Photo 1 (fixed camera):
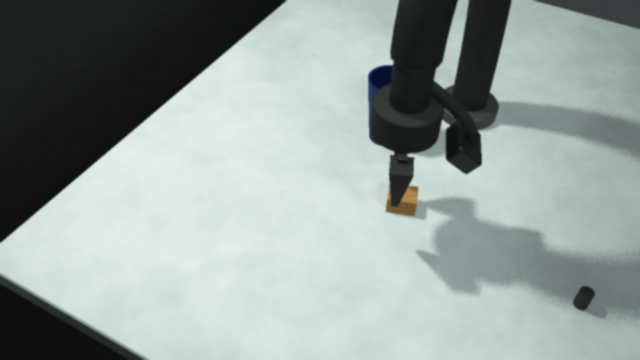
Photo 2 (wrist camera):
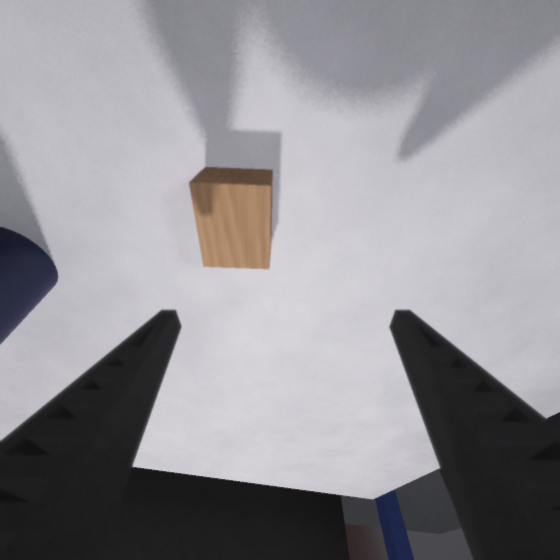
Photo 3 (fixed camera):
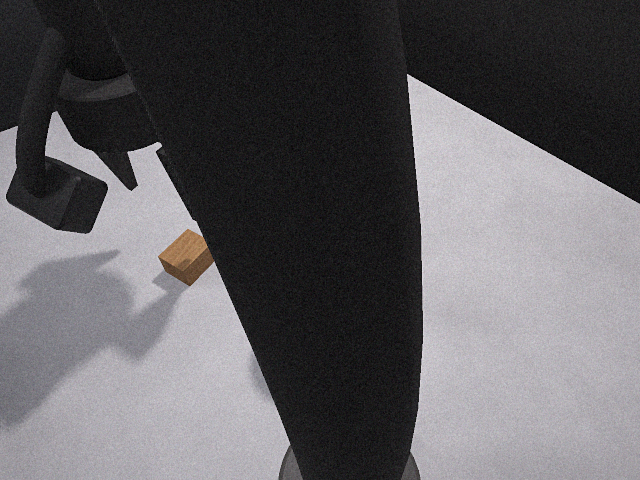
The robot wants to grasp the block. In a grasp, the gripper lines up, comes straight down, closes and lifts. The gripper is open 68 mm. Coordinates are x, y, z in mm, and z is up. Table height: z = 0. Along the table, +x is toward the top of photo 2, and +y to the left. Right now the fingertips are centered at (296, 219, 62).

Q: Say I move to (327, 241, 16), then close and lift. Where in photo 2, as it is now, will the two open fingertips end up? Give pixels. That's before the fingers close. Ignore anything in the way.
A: (142, 178) and (315, 177)

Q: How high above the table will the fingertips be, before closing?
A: 16 mm

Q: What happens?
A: It's held firmly, and lifts cleanly.
